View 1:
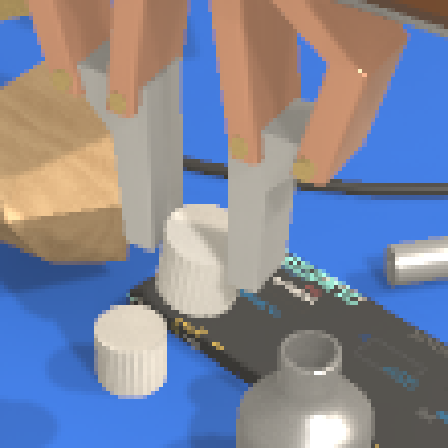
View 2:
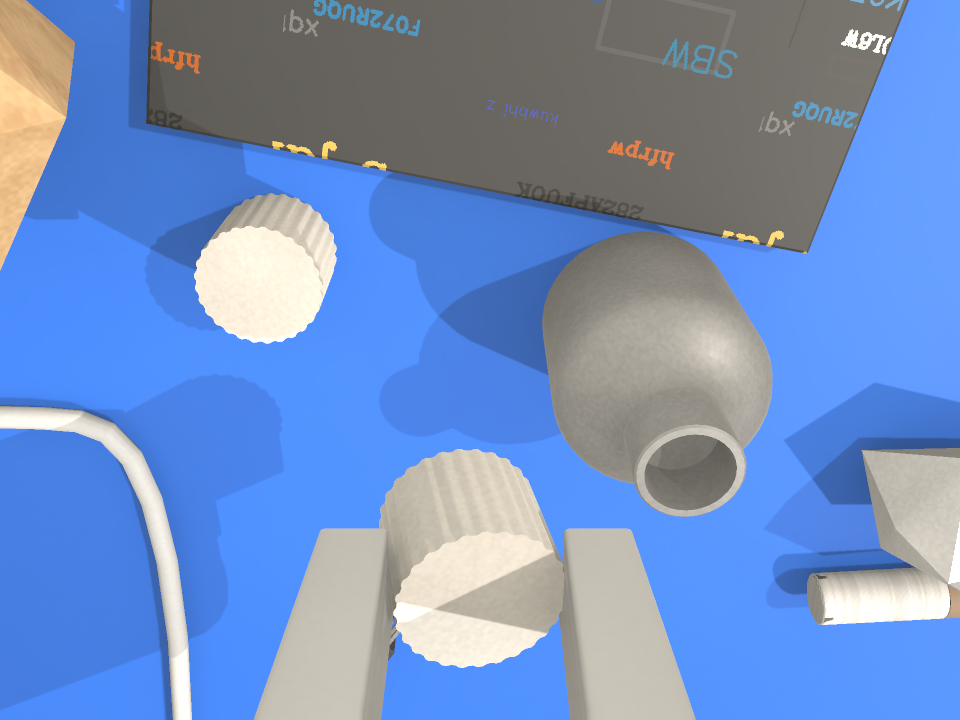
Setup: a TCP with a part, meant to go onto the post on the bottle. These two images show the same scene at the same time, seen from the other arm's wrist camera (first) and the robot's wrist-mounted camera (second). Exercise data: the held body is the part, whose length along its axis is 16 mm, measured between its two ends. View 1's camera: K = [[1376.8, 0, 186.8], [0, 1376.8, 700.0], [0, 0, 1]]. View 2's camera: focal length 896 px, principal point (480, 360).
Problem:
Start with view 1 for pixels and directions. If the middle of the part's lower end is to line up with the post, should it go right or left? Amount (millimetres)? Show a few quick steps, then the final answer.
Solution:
Leading end at (197, 285), post at (310, 350)
Gap along the axis ≈ 6.8 mm
Pushed straight on, it lands at (197, 308)
Its miss has a component of 115.4 px left
Scale that way ≈ 4.14 px/mm
Offset = 115.4 / 4.14 = 27.9 mm
Final answer: 27.9 mm right
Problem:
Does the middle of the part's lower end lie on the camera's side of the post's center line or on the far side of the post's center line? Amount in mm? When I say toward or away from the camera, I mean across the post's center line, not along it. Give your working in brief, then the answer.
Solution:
View 1: leading end at (197, 285), post at (310, 350)
View 2: leading end at (457, 514), post at (690, 473)
Let g be the gap along the axis, d the offset away from view 1's camera, and s the offset to the right in view 1
s ≈ -27.8 mm
In view 1 it looks 13.5 mm out along the axis: 0.76 g + 0.65 d + 0.04 s = 13.5
In view 2 it looks -4.0 mm out along the axis: 0.61 g - 0.79 d - 0.11 s = -4.0
Solving: g = 7.0 mm, d = 14.3 mm
Final answer: 14.3 mm to the far side
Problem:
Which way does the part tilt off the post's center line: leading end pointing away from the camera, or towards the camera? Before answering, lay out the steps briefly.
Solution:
If it were straight, the part would be seen about 52° from end-on
It's seen about 46° from end-on
Its rear end leans 52 - 46 = 6° towards the camera, so its leading end points away from the camera
Final answer: Away
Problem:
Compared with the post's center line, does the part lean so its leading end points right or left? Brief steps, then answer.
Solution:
Leading end at (197, 285)
10 mm back along its center line: (203, 254)
If it were straight, that would be at (197, 250)
The difference has a component of 7.1 px right
At about 4.26 px/mm, that's 7.1 / 4.26 = 1.7 mm
Its rear end leans asin(1.7 / 10) = 10° that way, so its leading end points left
Final answer: Left
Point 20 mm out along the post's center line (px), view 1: (316, 281)
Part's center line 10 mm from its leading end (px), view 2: (472, 566)
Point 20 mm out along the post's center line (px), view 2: (726, 574)
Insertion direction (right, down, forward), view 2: [0.00, -0.47, 0.88]
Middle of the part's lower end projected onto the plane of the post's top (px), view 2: (458, 482)
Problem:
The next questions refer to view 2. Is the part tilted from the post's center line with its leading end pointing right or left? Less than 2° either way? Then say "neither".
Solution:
Left
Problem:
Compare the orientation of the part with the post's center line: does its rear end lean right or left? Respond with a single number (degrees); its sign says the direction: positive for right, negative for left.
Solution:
11
